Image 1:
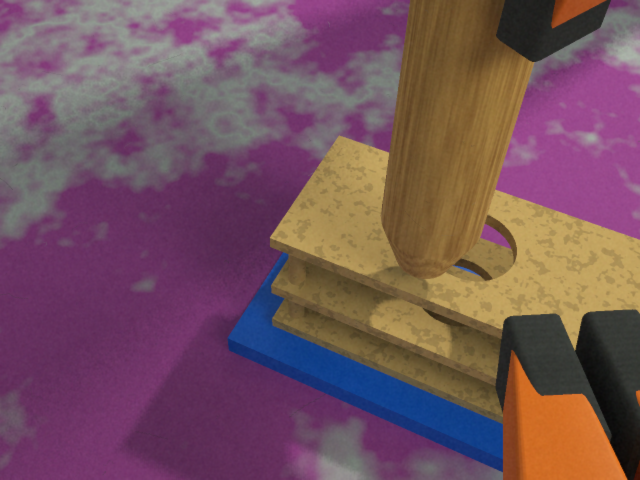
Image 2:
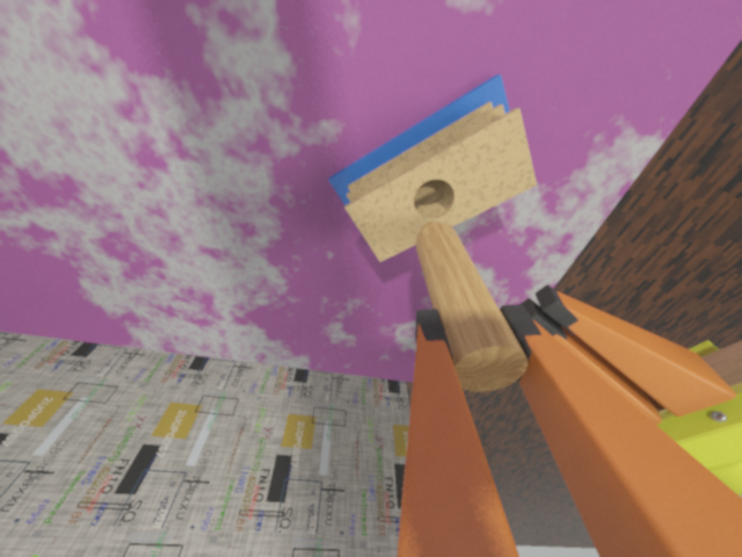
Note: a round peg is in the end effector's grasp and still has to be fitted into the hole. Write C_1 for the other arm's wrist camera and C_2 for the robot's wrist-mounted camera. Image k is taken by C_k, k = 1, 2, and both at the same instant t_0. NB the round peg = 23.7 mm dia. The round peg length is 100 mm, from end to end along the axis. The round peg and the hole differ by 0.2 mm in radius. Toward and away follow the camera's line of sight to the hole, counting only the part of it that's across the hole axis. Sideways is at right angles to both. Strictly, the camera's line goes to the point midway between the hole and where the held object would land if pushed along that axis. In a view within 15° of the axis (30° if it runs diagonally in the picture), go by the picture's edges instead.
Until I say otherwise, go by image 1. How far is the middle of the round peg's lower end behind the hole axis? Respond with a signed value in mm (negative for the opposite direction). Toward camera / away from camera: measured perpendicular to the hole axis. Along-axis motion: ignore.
-14

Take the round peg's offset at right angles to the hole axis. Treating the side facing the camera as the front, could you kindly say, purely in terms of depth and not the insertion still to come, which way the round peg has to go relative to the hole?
Toward the back

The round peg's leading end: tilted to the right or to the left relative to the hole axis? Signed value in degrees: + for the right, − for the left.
0.6

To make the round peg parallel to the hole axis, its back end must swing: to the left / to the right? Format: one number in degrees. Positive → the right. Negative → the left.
0.6
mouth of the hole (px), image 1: [471, 244]
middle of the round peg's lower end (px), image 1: [423, 256]
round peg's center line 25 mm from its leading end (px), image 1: [438, 187]
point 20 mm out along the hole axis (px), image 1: [487, 192]
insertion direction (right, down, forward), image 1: [-0.03, 0.63, 0.78]
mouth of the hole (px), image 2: [434, 199]
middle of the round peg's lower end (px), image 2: [431, 231]
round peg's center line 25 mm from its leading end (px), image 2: [440, 252]
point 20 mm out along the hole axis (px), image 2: [441, 213]
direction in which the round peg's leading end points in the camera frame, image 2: [-0.02, -0.59, 0.81]
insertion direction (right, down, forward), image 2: [-0.02, -0.58, 0.81]
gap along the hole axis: 7 mm
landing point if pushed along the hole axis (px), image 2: [429, 226]
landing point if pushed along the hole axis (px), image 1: [419, 272]
